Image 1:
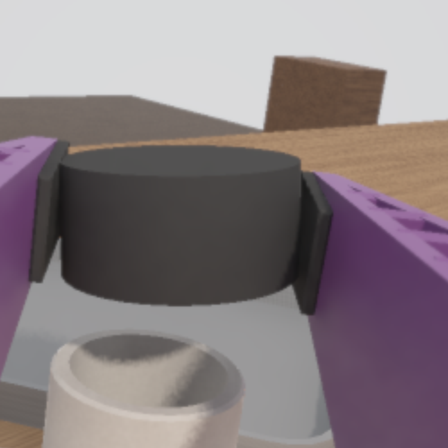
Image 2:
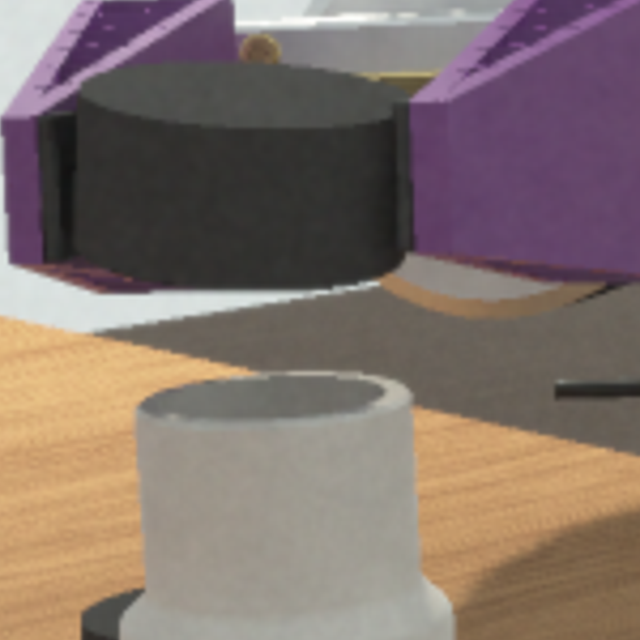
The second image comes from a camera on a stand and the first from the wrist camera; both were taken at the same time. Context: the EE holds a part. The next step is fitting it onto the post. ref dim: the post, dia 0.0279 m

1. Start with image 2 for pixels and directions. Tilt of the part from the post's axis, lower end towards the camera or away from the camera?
away
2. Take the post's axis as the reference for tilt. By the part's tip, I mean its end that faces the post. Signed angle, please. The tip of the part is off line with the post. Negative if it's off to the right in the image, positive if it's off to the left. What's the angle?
6°
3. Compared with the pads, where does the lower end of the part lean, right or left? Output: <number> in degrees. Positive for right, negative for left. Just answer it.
-7
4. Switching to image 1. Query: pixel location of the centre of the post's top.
[149, 367]
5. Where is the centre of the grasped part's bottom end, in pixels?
[179, 271]
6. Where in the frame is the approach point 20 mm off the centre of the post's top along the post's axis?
[166, 234]
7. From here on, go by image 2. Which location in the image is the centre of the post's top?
[272, 397]
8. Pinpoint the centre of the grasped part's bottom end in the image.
[239, 250]
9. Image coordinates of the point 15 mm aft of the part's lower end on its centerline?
[245, 102]
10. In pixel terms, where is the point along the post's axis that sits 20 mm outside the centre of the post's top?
[260, 199]
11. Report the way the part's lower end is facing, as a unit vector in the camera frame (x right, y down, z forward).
[-0.04, 0.96, 0.27]
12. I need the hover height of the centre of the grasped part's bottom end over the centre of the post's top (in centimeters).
1.49 cm
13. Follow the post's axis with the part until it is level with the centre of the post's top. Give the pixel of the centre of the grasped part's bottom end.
[248, 397]
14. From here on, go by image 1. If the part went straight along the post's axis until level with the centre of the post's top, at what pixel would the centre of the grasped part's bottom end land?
[166, 369]
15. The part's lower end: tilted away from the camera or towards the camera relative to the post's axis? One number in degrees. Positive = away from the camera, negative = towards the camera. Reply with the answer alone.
-4
